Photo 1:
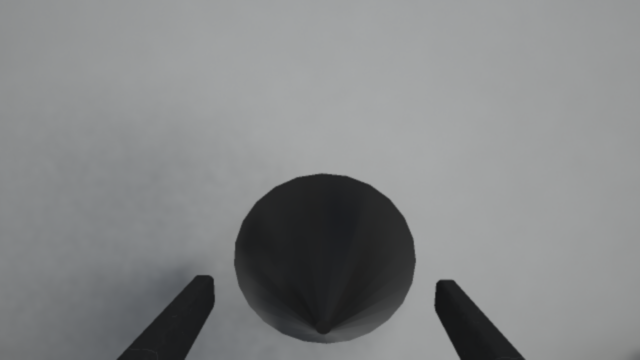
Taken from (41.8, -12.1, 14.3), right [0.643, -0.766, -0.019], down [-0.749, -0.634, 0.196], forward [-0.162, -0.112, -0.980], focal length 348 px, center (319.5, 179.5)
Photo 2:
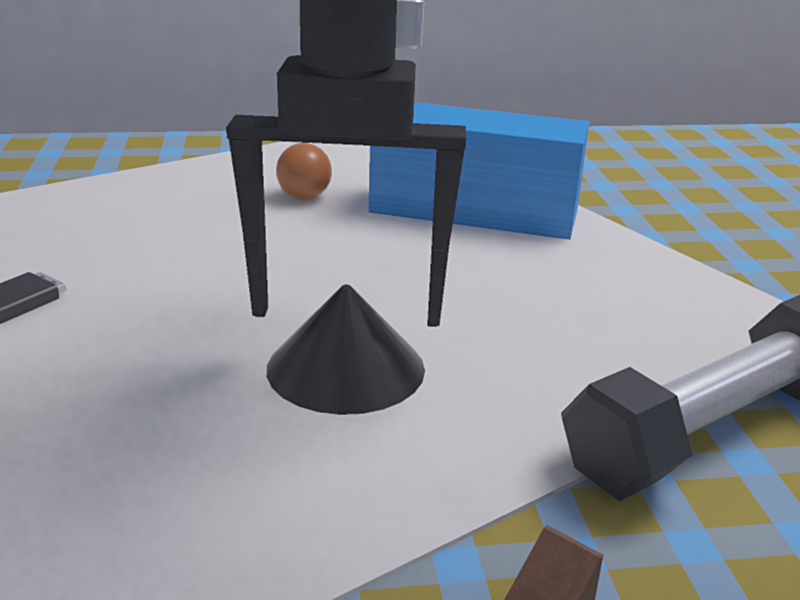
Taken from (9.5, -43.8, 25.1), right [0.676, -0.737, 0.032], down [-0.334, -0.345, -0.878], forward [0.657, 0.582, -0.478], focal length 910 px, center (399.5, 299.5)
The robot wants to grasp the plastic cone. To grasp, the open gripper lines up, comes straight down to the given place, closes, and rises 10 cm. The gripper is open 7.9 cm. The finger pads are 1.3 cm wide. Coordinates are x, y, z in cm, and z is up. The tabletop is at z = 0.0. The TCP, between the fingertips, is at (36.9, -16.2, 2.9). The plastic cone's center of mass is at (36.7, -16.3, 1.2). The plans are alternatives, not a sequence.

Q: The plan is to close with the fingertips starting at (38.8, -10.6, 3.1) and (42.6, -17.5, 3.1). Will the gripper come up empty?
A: Yes

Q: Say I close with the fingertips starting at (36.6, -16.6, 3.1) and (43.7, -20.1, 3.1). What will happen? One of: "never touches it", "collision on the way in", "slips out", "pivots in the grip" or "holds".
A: collision on the way in

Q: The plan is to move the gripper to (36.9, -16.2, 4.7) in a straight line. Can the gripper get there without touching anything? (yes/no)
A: yes

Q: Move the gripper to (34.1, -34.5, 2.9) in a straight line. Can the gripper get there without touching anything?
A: No

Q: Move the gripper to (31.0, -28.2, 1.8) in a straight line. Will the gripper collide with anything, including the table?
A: No.

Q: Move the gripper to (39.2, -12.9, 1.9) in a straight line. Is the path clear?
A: Yes.
